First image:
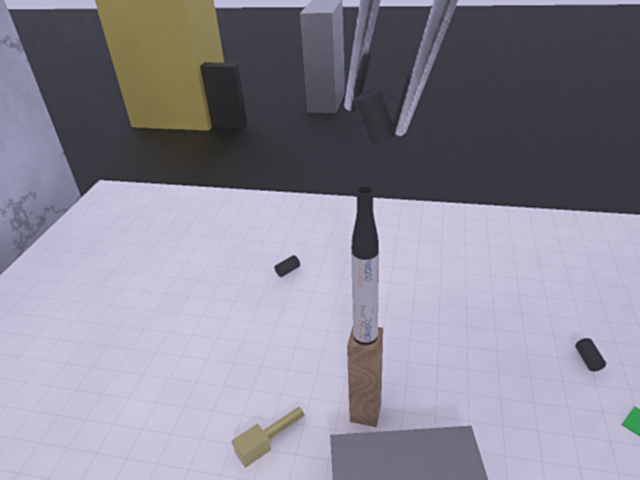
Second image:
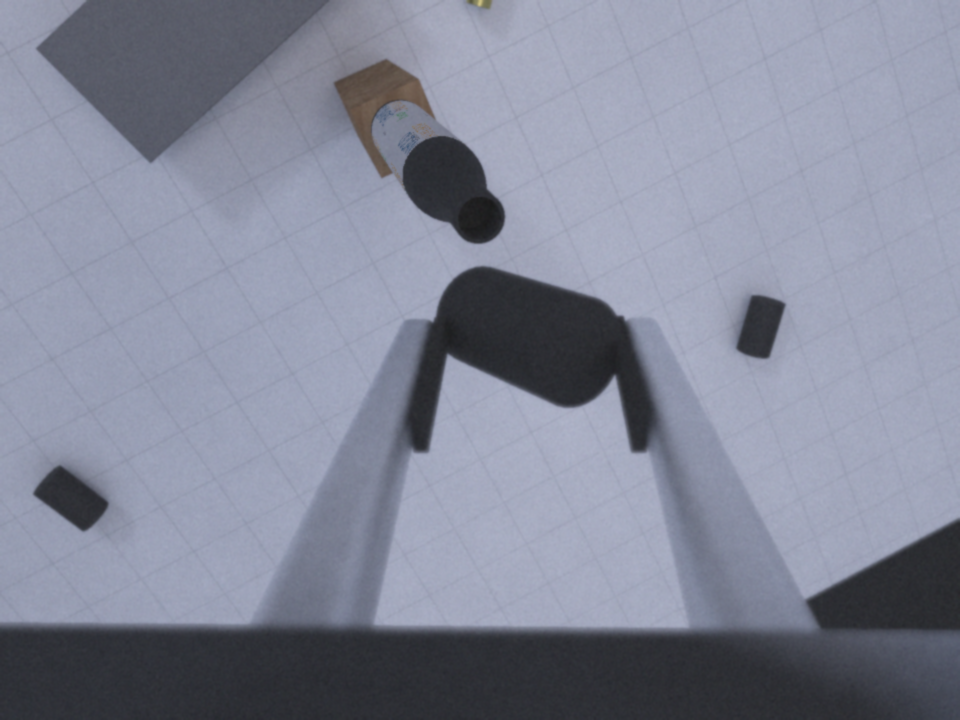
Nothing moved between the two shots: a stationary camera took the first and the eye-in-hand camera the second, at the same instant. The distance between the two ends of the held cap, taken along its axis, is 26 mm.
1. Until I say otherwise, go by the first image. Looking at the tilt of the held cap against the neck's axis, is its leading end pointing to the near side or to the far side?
Near side
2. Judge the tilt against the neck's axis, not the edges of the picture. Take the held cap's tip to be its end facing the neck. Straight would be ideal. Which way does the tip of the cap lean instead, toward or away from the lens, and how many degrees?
Toward the lens, 8°
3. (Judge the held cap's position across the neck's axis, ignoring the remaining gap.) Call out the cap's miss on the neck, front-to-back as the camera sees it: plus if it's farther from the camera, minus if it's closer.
+3.5 mm
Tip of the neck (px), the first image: (364, 190)
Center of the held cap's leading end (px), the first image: (382, 138)
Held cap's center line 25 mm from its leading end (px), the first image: (367, 96)
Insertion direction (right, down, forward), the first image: [0.05, 0.80, 0.60]
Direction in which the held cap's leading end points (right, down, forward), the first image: [0.38, 0.83, 0.42]
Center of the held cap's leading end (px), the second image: (477, 315)
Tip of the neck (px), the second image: (479, 218)
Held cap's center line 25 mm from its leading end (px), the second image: (573, 350)
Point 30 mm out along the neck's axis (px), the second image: (516, 259)
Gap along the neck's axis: 32.1 mm
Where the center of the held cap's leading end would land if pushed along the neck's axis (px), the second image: (445, 262)
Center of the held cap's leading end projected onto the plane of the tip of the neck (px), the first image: (381, 187)
